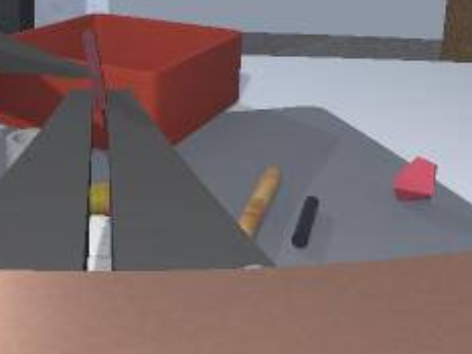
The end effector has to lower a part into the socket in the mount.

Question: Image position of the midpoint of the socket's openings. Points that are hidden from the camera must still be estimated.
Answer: (104, 239)
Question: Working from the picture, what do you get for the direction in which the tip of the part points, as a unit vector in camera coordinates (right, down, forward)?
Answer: [0.17, 0.93, 0.31]
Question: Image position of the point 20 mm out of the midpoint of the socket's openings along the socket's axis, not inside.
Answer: (105, 187)
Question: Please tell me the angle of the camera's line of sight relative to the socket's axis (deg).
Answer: 59°
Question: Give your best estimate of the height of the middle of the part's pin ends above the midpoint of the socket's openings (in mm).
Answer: 42 mm
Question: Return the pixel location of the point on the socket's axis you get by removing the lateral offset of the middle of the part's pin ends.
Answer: (105, 124)
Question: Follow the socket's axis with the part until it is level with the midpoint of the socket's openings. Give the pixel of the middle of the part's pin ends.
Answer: (105, 243)
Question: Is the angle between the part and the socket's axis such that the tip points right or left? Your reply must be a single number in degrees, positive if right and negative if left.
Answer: +10
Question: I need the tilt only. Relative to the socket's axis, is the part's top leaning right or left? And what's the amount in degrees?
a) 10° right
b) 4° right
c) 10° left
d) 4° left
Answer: c
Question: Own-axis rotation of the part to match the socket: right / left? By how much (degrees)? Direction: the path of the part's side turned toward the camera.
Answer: Hard to tell from this view: probably between 32° left and 17° right. I'd look again from closer, or from another side.
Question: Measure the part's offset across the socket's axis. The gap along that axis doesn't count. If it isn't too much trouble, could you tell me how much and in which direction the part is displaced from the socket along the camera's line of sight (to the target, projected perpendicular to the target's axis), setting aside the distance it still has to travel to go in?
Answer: 3 mm toward the camera
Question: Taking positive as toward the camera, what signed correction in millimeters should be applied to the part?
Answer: -3 mm
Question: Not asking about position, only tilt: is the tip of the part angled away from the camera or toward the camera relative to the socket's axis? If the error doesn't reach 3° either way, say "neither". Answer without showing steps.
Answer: neither
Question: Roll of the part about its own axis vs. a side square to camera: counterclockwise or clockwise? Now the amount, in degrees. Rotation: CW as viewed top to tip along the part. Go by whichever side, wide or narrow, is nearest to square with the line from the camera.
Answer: Hard to tell from this view: probably between 29° clockwise and 19° counterclockwise. I'd look again from closer, or from another side.
